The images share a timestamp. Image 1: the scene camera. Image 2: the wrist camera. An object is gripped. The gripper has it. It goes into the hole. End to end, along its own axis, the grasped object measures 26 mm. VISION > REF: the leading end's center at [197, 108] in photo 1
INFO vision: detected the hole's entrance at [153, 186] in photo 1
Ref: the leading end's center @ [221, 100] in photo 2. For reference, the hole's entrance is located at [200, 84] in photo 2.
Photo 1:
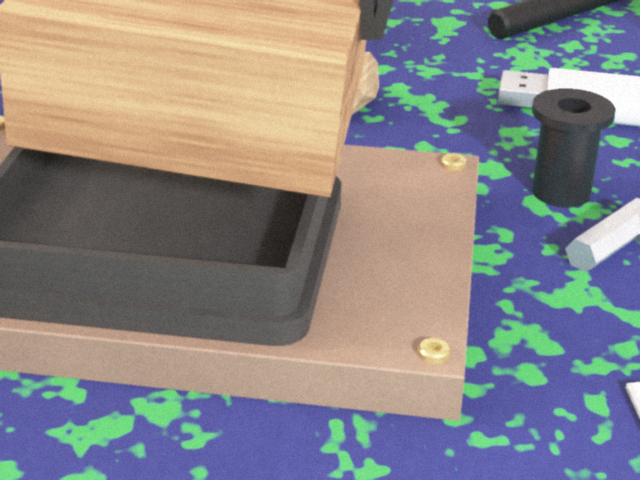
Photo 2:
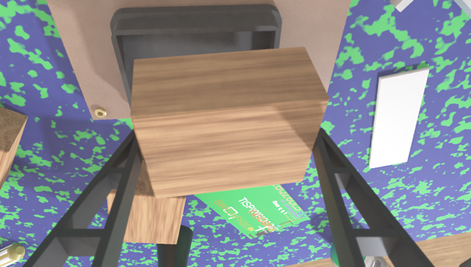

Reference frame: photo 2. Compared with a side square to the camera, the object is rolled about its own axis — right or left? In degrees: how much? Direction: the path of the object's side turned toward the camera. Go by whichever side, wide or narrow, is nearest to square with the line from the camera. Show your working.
Across its leading end, its midline runs from [147, 107] to [292, 93]
Square to the camera, that would run from [149, 113] to [293, 87]
So it's rolled about 7° right
=> 7° right
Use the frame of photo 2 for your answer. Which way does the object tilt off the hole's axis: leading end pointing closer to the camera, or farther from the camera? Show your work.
Leading end at [221, 100]
20 mm back along its center line: [229, 141]
If it were straight, that would be at [224, 138]
The difference has a component of 3.2 px farther from the camera
At about 2.07 px/mm, that's 3.2 / 2.07 = 1.5 mm
Its tail end leans asin(1.5 / 20) = 4° that way, so its leading end points closer to the camera
=> Closer
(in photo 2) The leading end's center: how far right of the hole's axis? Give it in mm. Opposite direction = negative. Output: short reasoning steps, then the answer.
Leading end at [221, 100], hole at [200, 84]
Gap along the axis ≈ 15.2 mm
Pushed straight in, it lands at [220, 76]
Its miss has a component of 19.9 px right
Scale that way ≈ 2.44 px/mm
Offset = 19.9 / 2.44 = 8.2 mm
=> 8.2
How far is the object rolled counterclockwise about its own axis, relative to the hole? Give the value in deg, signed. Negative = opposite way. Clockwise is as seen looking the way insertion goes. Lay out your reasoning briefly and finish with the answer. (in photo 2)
Across its leading end, its midline runs from [147, 107] to [292, 93]
Matched to the hole, that would run from [147, 107] to [292, 93]
So it's rolled about 0°
=> 0
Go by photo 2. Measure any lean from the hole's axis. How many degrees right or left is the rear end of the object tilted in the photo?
5° right.
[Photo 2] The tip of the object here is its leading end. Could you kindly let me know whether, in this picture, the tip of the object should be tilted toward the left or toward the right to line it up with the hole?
The tip should be tilted toward the right.
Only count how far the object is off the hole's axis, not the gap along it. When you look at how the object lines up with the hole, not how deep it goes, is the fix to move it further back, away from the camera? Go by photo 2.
Yes
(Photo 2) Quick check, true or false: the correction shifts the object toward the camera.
False
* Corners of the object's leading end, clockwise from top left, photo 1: [88, 33], [359, 74], [327, 197], [11, 146]
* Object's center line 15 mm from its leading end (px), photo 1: [199, 34]
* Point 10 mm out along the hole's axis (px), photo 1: [150, 138]
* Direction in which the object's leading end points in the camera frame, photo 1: [-0.08, 0.79, 0.61]
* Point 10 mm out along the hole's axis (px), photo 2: [200, 99]
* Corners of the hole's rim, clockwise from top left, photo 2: [115, 35], [275, 30], [266, 122], [139, 127]
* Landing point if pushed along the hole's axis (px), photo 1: [200, 180]
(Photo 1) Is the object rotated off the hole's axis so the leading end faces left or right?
Left
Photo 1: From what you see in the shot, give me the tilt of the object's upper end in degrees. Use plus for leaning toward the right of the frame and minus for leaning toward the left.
3°
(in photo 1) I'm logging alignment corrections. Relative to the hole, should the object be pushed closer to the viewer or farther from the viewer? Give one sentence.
It should be pushed closer to the viewer.
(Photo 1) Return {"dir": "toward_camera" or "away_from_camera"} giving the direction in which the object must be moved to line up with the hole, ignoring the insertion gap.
{"dir": "toward_camera"}
